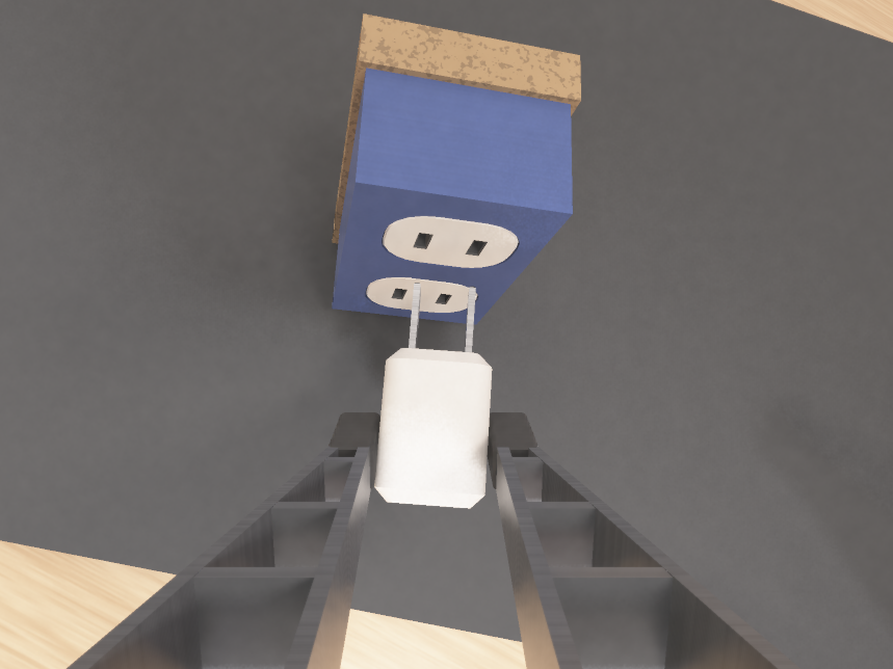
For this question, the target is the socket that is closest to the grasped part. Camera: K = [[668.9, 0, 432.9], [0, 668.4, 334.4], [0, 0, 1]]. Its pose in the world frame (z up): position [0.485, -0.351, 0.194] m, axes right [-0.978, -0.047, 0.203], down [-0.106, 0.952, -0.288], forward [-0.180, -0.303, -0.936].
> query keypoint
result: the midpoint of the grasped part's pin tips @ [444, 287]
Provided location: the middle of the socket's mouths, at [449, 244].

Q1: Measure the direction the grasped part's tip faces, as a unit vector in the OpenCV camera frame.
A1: [0.07, -0.97, 0.23]

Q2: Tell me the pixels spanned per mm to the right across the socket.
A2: 4.3

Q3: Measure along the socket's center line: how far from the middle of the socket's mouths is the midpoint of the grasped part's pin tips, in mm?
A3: 9 mm

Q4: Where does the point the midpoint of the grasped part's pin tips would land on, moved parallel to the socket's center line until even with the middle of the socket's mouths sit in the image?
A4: [446, 251]

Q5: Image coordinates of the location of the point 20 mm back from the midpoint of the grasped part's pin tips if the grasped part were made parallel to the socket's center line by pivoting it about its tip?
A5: [441, 370]

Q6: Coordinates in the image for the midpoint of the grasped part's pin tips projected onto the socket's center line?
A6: [448, 281]

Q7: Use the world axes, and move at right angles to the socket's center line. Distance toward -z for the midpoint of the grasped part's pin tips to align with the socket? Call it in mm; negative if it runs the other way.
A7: -4

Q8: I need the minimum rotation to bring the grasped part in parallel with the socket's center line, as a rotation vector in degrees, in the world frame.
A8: [5, 0, 1]

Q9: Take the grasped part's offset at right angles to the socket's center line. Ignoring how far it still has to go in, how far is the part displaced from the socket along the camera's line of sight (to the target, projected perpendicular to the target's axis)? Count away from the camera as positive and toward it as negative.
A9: +4 mm

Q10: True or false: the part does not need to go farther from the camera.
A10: True

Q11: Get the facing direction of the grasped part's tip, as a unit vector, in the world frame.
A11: [-0.01, -1.00, 0.08]

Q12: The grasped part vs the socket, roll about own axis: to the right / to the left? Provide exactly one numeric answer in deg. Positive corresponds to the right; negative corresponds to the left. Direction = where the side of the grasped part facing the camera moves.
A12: -12

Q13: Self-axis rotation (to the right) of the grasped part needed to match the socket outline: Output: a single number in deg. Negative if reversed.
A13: 12

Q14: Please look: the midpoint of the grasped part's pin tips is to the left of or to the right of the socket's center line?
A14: Left

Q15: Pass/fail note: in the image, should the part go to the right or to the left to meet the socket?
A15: To the right

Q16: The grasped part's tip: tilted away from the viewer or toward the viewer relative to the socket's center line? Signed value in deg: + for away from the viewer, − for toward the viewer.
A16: -5

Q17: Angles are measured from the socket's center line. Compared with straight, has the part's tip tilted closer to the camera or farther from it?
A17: Closer to the camera.

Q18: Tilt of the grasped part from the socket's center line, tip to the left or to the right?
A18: Right

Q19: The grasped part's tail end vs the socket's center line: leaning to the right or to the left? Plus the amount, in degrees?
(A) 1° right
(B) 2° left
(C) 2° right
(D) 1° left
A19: B

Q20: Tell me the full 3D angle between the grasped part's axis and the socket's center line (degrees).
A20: 5
